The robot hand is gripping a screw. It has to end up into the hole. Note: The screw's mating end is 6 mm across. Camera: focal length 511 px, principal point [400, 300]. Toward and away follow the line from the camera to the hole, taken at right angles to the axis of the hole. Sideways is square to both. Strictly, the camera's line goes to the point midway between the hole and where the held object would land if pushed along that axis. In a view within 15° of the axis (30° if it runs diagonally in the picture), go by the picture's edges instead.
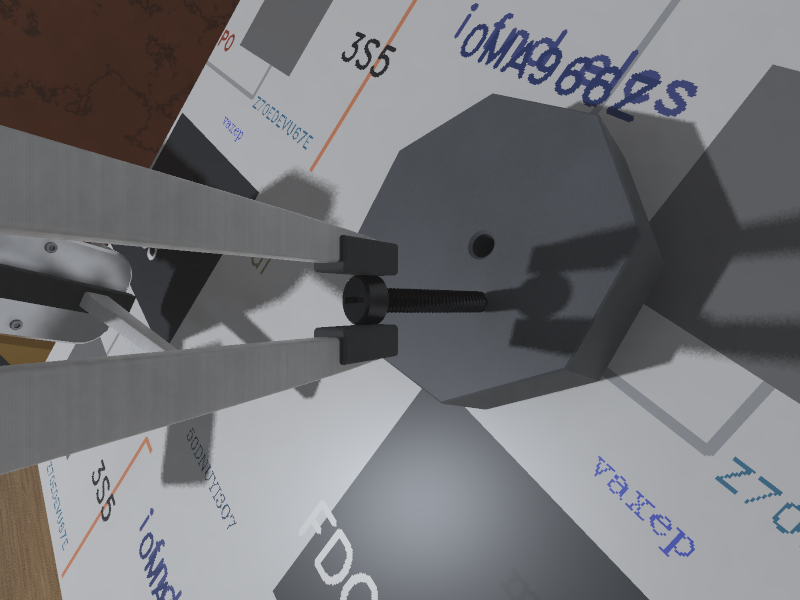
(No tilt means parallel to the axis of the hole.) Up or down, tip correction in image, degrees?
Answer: Down 17.3°

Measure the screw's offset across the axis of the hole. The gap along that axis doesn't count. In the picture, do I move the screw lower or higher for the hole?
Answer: Move it higher in the picture.

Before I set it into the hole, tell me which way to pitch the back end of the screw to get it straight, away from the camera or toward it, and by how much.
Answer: Toward the camera by 7.3°

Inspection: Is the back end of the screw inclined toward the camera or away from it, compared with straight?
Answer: The back end is inclined 7.3° away from the camera.

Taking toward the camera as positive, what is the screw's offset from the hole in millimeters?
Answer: 10.7 mm

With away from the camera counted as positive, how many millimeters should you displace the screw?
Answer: 10.7 mm

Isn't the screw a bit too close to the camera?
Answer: Yes
